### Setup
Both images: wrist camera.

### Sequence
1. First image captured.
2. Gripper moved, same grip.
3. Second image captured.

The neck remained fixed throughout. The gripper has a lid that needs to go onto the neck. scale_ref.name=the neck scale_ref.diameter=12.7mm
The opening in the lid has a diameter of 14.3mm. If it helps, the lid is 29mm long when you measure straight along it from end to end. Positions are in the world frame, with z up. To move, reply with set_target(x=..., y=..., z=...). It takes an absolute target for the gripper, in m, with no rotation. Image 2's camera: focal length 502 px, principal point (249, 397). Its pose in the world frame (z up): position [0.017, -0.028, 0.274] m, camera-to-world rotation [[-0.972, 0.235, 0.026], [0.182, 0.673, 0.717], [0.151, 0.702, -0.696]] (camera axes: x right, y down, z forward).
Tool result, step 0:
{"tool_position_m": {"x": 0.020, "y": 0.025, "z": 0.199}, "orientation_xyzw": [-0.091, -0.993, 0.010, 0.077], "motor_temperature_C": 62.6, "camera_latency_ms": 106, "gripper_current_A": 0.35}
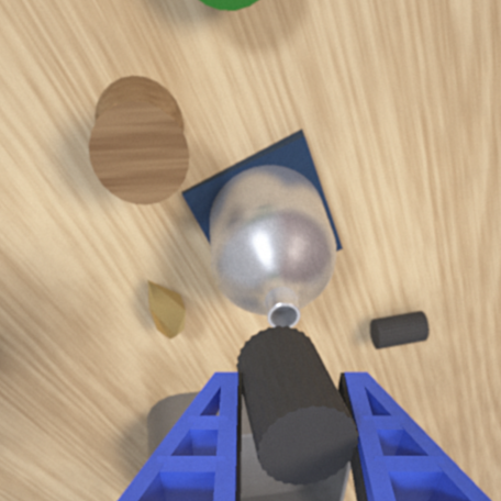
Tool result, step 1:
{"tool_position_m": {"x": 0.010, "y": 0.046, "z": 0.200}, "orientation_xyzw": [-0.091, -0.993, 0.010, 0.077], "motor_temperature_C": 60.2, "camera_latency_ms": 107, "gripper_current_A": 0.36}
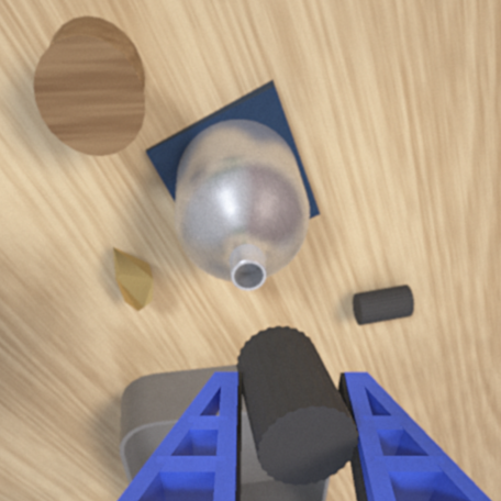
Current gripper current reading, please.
0.36 A
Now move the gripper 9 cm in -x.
set_target(x=-0.080, y=0.046, z=0.200)
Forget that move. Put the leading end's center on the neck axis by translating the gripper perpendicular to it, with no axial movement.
set_target(x=0.016, y=0.069, z=0.199)
